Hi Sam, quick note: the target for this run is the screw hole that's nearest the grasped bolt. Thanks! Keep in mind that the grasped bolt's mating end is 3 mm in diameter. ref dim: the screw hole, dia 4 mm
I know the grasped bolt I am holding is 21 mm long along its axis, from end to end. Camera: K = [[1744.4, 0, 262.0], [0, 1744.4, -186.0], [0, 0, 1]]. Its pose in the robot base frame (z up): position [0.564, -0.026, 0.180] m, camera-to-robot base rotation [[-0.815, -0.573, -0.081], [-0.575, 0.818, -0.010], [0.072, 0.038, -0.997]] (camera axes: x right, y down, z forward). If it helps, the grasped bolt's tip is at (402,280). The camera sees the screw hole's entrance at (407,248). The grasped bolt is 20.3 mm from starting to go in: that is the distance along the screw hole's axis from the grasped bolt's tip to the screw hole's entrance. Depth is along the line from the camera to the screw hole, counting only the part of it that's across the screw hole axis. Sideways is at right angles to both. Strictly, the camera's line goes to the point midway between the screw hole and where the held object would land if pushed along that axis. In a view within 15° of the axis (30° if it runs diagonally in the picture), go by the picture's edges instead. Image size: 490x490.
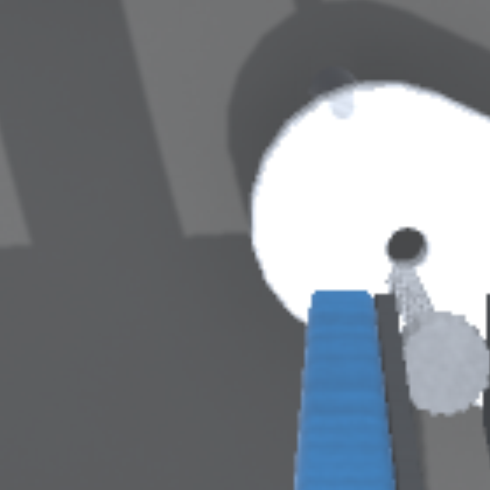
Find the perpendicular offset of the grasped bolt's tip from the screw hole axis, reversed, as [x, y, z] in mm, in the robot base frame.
[-4.8, 0.5, 0.0]
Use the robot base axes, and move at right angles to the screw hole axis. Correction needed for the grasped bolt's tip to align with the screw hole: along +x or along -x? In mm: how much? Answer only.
-x, 4.8 mm
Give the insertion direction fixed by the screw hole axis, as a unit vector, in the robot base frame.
[0.00, 0.00, -1.00]
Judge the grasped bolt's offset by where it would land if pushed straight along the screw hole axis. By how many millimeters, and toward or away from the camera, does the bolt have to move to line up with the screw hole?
4.5 mm away from the camera.
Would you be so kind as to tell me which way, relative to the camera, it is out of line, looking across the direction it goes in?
Toward the camera
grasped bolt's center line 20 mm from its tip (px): (442,363)
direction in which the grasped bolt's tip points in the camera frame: [-0.07, -0.04, 1.00]
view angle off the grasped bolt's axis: 19 degrees
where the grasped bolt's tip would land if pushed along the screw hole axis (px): (370,217)
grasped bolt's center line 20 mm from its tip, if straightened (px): (443,362)
